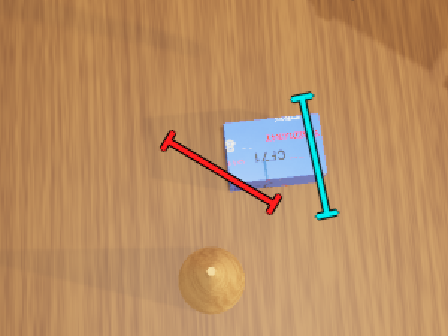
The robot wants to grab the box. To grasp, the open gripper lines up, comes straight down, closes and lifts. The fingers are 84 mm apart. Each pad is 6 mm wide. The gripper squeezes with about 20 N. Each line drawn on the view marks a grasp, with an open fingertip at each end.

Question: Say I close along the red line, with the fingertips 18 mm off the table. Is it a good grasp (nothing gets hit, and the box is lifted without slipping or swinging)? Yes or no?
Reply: No
